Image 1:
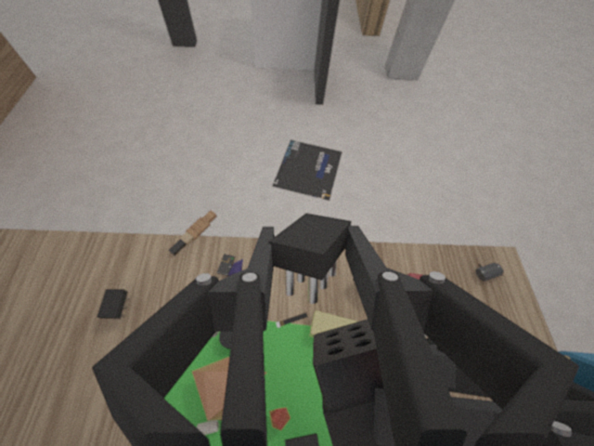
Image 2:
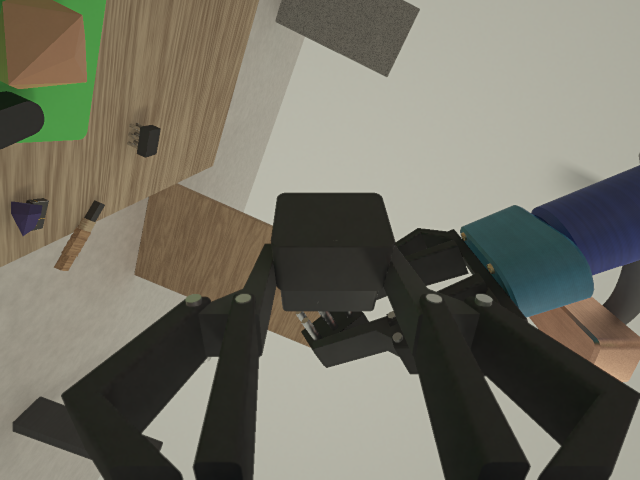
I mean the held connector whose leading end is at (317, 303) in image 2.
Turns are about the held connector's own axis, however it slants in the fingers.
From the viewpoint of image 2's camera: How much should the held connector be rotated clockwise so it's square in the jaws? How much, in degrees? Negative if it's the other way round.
28
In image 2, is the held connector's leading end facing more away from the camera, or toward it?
Toward
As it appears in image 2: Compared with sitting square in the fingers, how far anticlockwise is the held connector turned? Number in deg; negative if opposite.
28
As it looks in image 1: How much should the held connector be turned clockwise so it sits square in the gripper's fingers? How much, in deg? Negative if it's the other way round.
-28
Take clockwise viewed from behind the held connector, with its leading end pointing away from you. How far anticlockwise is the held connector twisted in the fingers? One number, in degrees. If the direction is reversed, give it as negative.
-28
